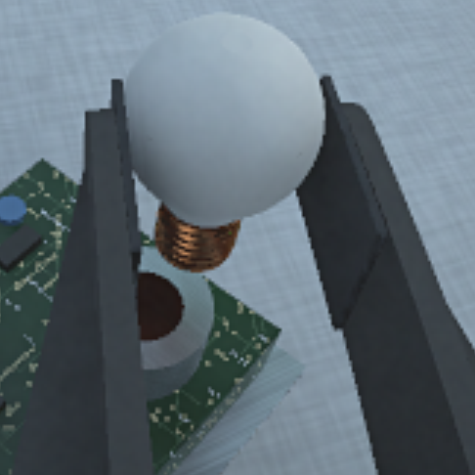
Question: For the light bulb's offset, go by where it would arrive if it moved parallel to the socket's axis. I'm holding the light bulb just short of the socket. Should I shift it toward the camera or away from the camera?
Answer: I should shift it toward the camera.
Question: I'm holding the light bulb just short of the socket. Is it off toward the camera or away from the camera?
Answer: It's off away from the camera.
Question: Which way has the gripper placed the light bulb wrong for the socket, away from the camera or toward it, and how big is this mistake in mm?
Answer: Away from the camera, 5.3 mm.
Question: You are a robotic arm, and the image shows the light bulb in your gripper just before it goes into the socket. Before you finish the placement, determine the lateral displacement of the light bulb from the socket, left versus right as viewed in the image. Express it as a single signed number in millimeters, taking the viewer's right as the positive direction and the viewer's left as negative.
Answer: +6.2 mm
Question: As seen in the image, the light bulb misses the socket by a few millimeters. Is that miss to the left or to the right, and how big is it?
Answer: To the right, 6.2 mm
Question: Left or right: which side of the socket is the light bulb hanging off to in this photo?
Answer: right
